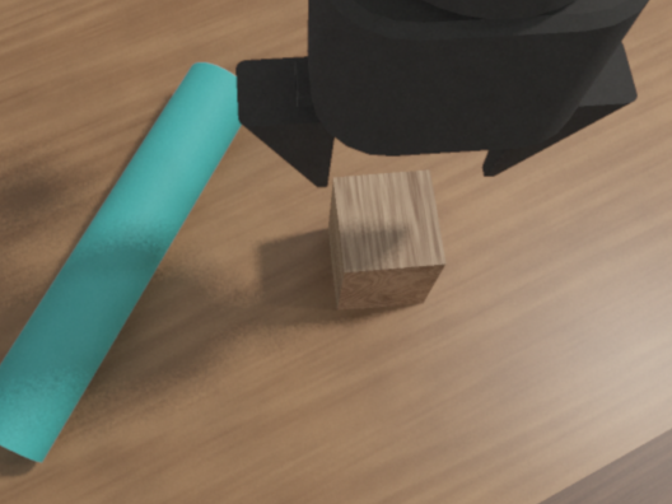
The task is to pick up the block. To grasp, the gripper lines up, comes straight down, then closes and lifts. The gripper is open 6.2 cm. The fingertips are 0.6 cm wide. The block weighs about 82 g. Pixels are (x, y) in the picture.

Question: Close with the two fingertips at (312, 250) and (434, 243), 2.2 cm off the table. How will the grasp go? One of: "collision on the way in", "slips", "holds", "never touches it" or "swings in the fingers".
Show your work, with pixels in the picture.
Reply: Way in: clear.
The fingers overlap it by 4.3 cm from their tips.
Width at the pads: 4.5 cm
Once gripped, the pads press on it head-on.
Weight: about 82 g
Center of mass: (381, 244), 0.3 cm horizontally from the middle of where it's gripped
The pads can hold that.
Answer: holds
